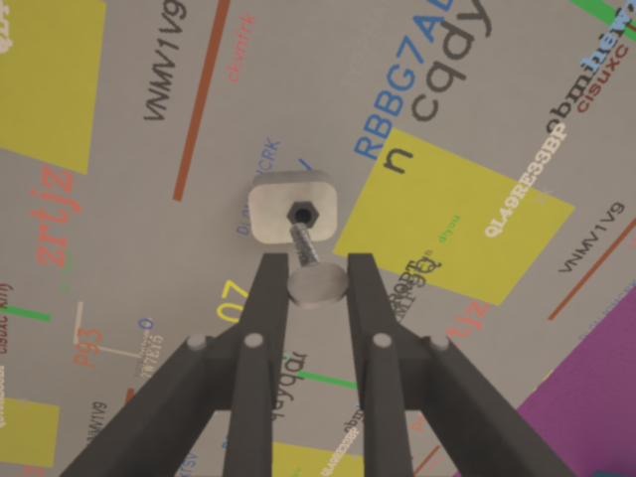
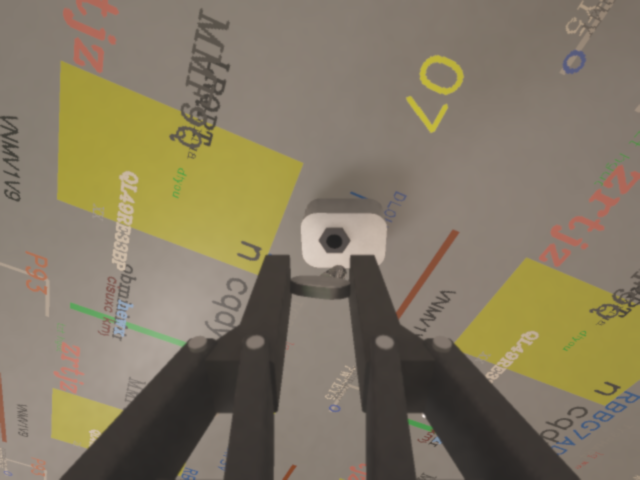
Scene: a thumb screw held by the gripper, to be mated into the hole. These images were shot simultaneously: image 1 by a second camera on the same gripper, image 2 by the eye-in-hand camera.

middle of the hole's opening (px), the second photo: [334, 241]
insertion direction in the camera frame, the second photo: [0.08, -0.47, 0.88]
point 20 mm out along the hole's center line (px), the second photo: [332, 261]

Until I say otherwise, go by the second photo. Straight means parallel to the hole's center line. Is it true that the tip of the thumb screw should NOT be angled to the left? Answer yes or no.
no
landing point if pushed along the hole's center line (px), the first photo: [296, 209]
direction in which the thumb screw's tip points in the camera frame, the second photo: [0.29, -0.09, 0.95]
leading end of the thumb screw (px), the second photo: [339, 272]
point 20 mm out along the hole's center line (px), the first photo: [304, 233]
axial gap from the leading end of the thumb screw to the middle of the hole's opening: 2.3 cm
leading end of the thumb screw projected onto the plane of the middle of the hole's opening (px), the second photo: [340, 248]
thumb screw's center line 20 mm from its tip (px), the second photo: [327, 281]

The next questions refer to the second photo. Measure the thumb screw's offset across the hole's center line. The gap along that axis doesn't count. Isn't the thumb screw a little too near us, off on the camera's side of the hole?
No

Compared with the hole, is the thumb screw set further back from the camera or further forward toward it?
Further back
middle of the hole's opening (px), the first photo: [303, 216]

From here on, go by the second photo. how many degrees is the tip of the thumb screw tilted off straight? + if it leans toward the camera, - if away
-22°
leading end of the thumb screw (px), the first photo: [297, 228]
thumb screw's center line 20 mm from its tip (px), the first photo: [310, 263]

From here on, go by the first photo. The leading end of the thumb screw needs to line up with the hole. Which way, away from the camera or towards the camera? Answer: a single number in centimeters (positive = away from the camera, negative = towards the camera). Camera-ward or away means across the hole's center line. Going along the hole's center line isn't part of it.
0.4

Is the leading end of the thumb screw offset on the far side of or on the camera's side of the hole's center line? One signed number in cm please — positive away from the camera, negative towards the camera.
-0.4

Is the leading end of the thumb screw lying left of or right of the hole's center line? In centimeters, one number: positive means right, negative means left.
-0.3
